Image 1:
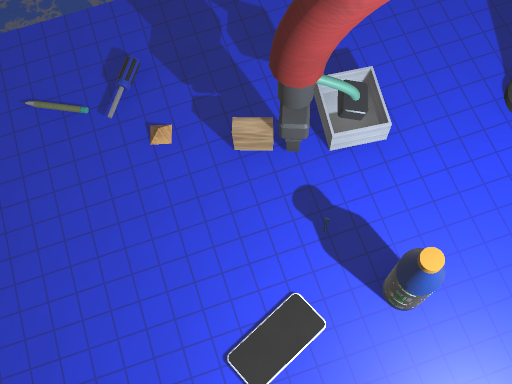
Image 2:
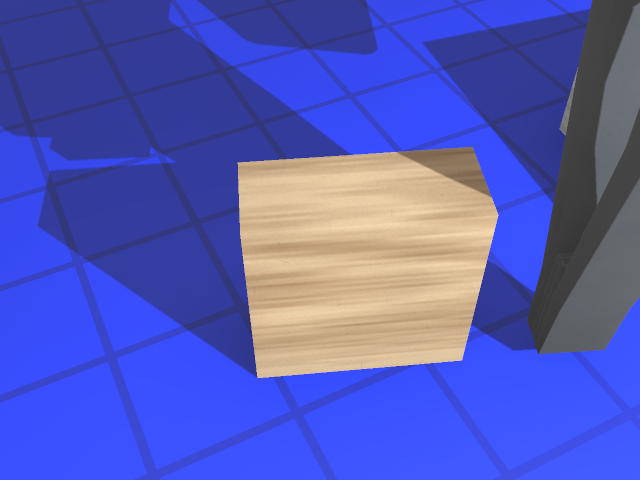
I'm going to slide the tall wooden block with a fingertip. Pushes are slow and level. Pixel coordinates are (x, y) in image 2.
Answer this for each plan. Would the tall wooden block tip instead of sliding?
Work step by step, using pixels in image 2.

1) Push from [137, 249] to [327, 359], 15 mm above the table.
Center of mass: [358, 269]
The push is 15 mm up, and the edge of the base is 33 mm past the center of mass.
Tipping takes table friction over about 2.2, and most tables have less.
Answer: No.
